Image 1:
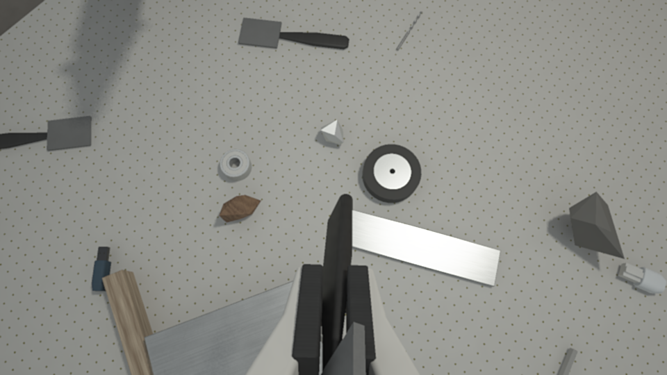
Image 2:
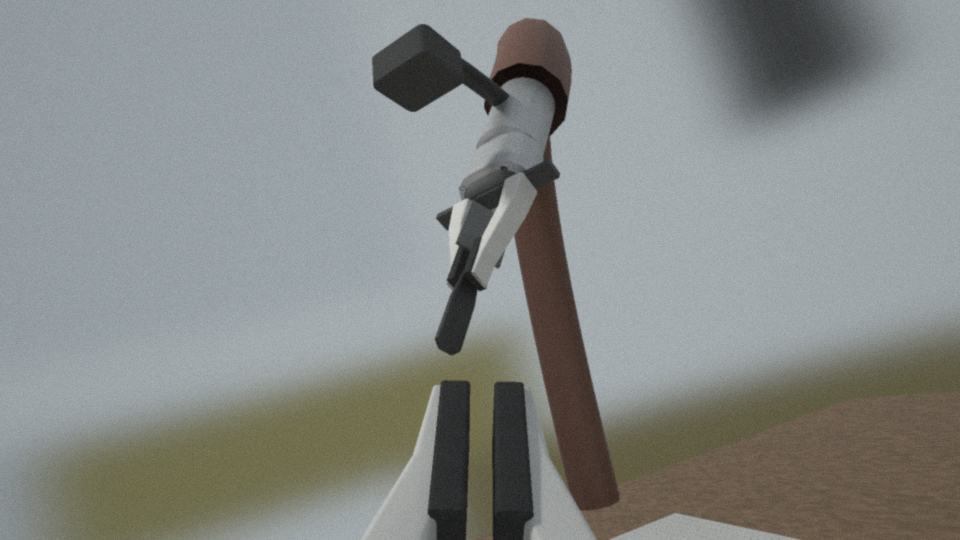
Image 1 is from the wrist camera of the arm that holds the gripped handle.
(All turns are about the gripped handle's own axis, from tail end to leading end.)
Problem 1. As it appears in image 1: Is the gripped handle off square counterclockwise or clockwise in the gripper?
clockwise
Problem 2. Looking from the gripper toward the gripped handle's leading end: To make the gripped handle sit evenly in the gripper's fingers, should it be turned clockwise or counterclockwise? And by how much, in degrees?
22 degrees counterclockwise
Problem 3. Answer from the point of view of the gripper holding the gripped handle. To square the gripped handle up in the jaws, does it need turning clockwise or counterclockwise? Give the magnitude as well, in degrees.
22 degrees counterclockwise
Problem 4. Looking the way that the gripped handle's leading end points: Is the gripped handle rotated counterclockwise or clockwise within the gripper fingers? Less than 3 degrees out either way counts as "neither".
clockwise
